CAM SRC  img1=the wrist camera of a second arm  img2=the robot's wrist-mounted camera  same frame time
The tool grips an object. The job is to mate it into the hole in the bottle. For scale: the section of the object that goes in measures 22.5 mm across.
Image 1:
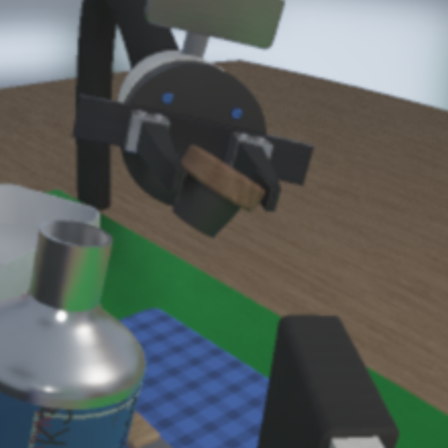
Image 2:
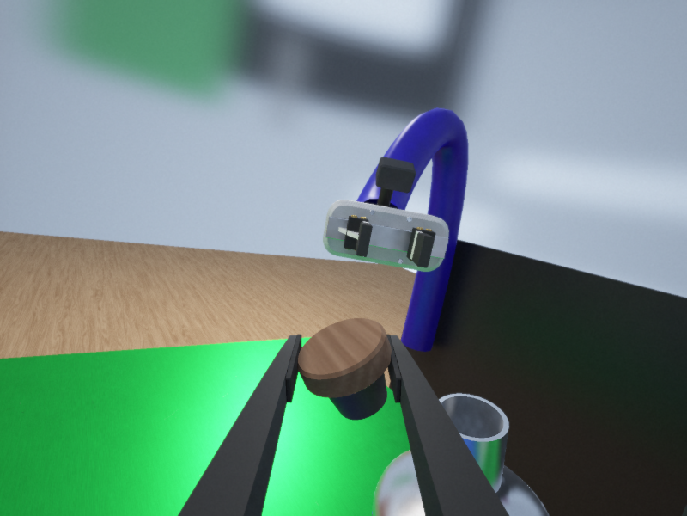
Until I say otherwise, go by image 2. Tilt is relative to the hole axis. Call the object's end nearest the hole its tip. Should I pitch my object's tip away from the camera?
No.

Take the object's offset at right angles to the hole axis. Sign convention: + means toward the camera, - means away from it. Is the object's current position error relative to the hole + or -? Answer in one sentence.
The error is +.

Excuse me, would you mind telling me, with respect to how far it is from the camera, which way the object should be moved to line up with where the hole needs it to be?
Farther from the camera

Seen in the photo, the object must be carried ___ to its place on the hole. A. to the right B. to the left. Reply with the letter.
A

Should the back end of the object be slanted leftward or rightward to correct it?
It should be slanted rightward.

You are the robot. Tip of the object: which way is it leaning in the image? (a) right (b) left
a
